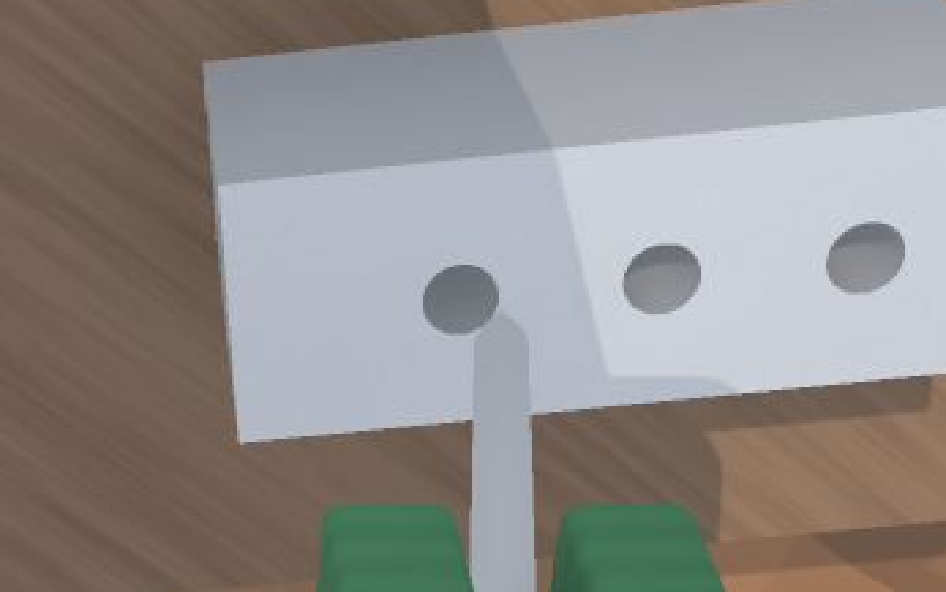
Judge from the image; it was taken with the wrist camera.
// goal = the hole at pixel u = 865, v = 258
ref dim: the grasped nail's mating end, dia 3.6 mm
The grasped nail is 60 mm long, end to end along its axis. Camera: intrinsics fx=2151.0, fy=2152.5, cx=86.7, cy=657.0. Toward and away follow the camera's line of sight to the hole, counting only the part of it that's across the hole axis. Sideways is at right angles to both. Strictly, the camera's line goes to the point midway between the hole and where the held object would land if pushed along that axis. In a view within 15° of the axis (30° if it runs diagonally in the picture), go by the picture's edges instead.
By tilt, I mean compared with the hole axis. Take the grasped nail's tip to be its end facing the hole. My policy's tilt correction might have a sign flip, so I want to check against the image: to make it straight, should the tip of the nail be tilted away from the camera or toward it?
The tip should be tilted toward the camera.
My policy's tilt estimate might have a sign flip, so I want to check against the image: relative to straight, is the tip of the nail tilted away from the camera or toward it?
The tip is tilted away from the camera.
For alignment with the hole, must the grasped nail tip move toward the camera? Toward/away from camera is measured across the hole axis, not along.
no
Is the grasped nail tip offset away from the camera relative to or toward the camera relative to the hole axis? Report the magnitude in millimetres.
17 mm toward
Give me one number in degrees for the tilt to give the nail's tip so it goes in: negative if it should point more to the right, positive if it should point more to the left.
+6°
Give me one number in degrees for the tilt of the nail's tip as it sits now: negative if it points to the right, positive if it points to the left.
-6°
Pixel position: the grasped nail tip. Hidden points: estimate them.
[500, 313]
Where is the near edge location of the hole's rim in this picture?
[851, 228]
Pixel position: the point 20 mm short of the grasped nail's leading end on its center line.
[501, 438]
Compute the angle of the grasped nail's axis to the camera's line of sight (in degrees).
22
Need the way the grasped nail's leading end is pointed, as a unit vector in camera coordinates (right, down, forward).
[0.16, -0.52, 0.84]
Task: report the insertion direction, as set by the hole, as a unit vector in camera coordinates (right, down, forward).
[0.00, -0.58, 0.82]
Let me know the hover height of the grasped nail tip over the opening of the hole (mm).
12
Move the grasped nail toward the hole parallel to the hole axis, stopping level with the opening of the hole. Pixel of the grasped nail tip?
[475, 241]
